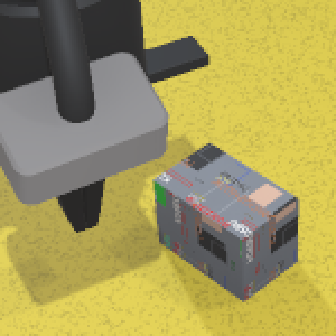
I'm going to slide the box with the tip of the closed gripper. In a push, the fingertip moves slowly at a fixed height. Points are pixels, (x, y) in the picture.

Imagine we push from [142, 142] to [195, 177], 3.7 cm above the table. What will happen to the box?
It slides along with almost no turn.
